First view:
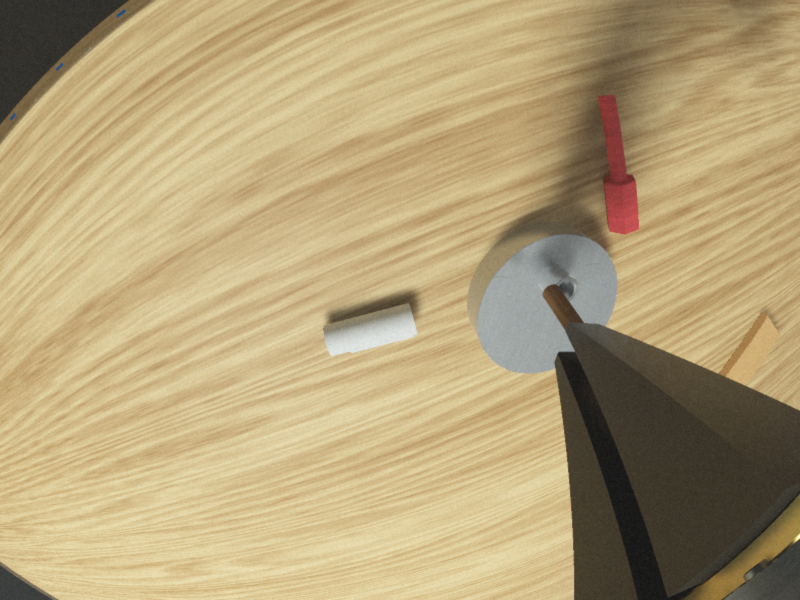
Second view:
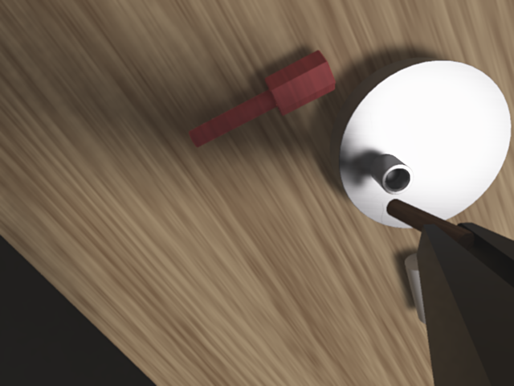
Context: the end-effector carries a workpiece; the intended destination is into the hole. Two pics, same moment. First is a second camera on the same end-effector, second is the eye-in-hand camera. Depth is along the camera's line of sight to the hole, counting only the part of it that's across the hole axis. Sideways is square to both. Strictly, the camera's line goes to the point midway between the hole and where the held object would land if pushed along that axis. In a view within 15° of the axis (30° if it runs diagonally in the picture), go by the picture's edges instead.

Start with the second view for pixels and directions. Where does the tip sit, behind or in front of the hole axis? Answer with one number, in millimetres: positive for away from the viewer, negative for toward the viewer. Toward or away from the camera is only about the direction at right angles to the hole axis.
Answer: 6

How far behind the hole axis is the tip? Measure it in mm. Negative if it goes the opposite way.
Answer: 6

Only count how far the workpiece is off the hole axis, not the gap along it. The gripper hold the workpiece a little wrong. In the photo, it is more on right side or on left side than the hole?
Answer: Left side

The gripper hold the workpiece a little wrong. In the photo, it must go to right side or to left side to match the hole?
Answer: Right side

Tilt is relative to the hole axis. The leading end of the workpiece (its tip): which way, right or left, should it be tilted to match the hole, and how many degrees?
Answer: Right, 14°

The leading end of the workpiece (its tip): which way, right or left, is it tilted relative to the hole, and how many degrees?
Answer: Left, 14°
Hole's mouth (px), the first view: (565, 292)
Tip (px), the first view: (550, 290)
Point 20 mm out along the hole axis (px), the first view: (591, 317)
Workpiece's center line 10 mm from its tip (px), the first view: (562, 308)
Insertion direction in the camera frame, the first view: [-0.12, -0.48, 0.87]
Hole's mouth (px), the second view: (397, 179)
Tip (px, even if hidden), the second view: (393, 206)
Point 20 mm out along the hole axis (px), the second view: (421, 201)
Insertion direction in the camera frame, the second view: [-0.06, -0.41, 0.91]
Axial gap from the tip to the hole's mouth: 3 mm
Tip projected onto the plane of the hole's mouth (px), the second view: (390, 203)
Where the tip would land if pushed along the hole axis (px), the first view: (546, 286)
